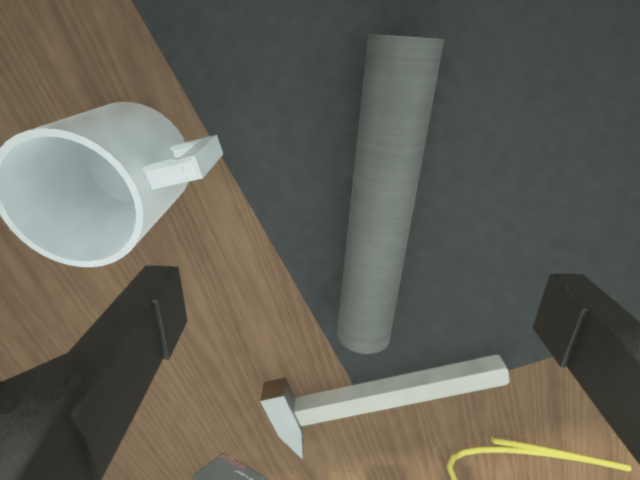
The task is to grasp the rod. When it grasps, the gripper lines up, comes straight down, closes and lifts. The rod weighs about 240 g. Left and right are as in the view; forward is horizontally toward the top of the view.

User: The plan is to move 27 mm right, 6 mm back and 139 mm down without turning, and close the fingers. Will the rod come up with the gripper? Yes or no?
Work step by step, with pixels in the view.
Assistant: Open fingertips: (305, 166) and (470, 169)
Their height above the table: 35 mm
Way in: clear.
The fingers overlap it by 6 mm from their tips.
They meet a corner or a slope.
That's too steep for friction to hold.
Answer: No
